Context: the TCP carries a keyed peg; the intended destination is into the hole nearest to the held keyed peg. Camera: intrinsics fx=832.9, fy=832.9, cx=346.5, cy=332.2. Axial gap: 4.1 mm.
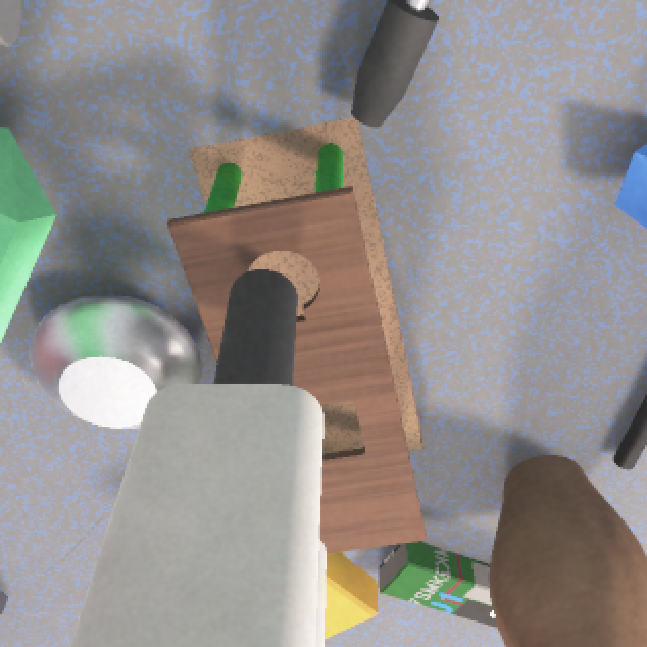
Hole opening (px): (283, 283)
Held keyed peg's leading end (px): (263, 297)
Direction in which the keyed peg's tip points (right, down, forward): [-0.01, -0.61, 0.80]
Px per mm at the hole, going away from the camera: 4.9
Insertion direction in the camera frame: [0.00, -0.56, 0.83]
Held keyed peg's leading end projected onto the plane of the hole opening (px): (265, 285)

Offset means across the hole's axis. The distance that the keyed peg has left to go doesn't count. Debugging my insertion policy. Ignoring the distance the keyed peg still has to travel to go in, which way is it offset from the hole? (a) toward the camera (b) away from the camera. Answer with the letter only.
b

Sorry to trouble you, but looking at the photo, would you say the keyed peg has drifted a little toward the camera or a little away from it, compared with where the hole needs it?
away

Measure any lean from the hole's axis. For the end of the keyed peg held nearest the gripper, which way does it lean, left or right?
right

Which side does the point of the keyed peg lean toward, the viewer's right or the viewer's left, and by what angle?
The viewer's left, 2°

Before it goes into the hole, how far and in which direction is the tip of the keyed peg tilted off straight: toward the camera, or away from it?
3° toward the camera

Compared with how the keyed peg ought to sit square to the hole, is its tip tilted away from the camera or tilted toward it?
Toward it

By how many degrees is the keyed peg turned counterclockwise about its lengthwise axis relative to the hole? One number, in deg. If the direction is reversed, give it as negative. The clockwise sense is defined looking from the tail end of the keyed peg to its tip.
-12

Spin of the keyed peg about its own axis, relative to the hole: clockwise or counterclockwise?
Clockwise

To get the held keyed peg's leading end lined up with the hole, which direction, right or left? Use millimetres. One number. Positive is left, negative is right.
-3
